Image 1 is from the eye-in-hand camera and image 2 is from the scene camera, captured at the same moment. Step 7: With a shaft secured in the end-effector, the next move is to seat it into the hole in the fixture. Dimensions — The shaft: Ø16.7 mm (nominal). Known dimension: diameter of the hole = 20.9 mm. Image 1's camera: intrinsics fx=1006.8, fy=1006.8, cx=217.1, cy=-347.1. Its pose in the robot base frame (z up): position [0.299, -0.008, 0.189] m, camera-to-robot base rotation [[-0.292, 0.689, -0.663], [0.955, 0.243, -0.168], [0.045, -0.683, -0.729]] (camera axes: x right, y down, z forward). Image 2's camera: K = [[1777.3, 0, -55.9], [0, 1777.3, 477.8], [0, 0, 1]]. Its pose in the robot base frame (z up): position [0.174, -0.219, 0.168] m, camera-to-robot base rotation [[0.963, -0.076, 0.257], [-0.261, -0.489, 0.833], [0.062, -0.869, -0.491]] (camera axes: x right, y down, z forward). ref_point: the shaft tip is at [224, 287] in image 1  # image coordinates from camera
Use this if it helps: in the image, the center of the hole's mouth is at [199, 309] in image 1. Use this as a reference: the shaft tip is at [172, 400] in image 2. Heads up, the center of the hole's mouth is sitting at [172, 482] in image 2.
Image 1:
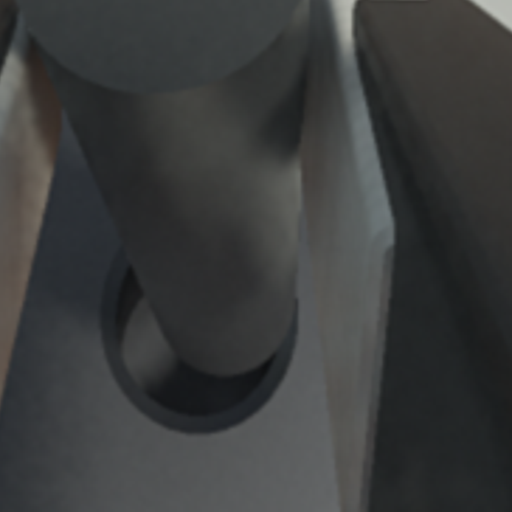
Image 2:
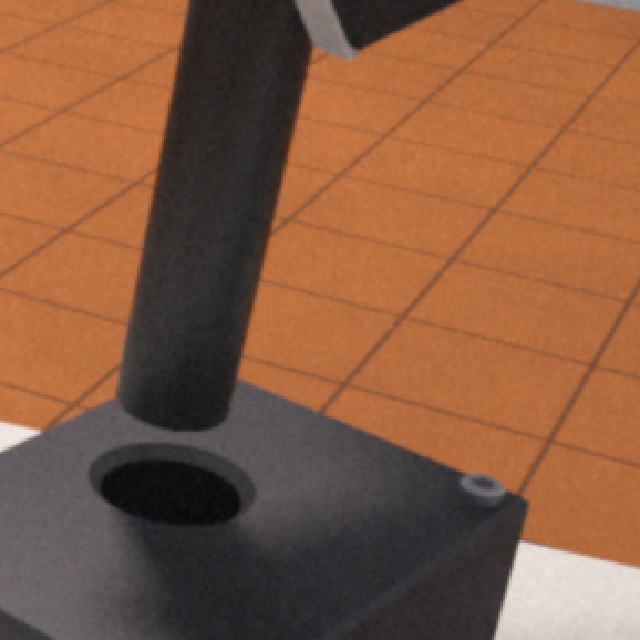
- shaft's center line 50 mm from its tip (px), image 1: [198, 143]

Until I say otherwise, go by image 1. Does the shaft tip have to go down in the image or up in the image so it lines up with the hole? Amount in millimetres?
0.0 mm
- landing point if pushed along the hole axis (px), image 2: [161, 475]

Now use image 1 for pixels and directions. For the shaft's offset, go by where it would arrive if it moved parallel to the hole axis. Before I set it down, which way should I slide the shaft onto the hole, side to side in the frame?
Left

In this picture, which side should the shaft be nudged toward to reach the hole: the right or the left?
It should be nudged toward the left.
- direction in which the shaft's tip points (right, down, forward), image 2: [-0.11, 0.82, 0.56]
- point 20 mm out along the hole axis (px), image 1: [205, 272]
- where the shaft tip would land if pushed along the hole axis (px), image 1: [219, 309]
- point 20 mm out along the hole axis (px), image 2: [189, 359]

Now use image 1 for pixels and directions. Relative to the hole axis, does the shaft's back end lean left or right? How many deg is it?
left, 5 deg

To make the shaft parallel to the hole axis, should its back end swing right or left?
right
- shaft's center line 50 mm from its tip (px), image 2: [241, 71]

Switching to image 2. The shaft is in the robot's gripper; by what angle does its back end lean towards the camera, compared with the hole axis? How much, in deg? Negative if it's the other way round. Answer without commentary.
4
